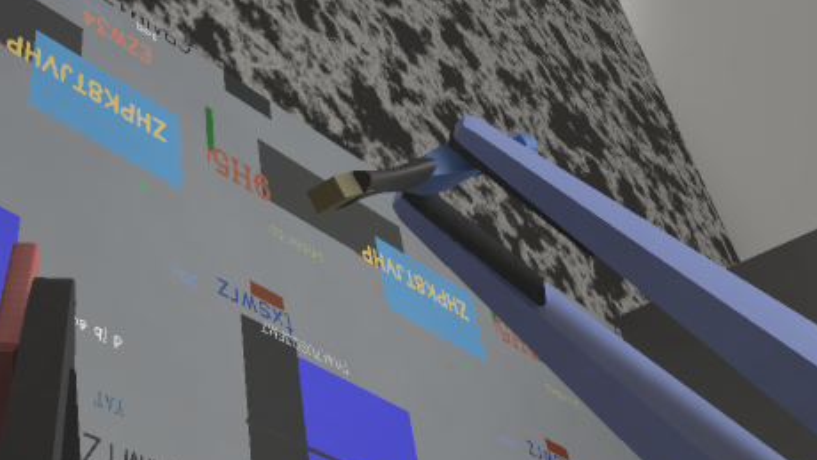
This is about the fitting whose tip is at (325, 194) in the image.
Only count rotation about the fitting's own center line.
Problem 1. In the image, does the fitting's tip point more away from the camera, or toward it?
Toward
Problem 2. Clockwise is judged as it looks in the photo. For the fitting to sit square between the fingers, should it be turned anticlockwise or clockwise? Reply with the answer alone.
Anticlockwise
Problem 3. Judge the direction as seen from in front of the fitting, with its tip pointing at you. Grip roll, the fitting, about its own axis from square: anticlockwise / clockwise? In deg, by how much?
Clockwise, 17.6°
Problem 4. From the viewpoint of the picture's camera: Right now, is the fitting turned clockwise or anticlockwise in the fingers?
Clockwise
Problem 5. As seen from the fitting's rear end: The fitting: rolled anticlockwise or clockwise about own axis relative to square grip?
Anticlockwise
